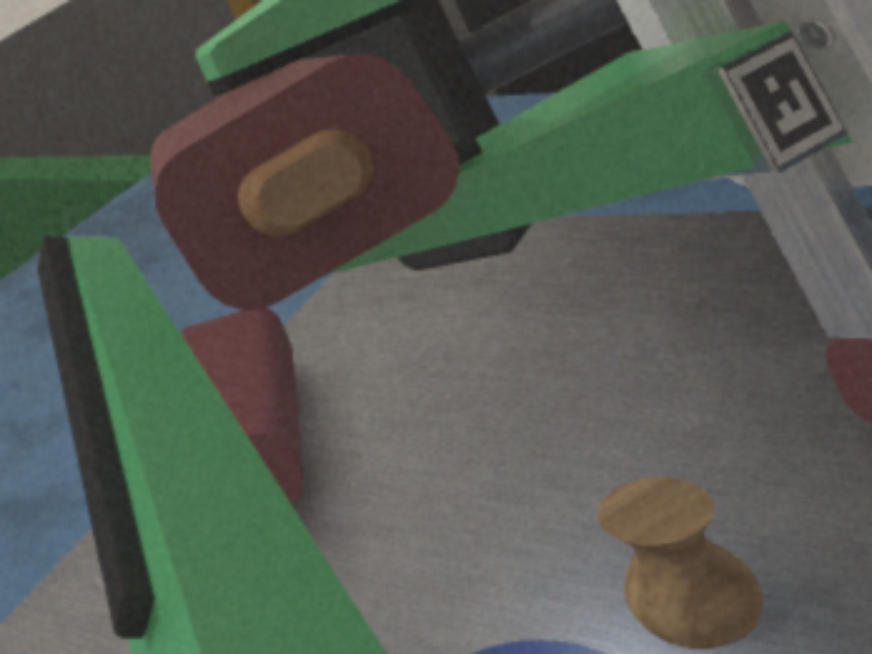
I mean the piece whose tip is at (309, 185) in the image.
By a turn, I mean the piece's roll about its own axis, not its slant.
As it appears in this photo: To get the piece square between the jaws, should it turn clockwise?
Yes

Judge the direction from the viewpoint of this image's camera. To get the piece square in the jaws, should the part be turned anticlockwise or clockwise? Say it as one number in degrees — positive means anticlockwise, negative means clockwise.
-9
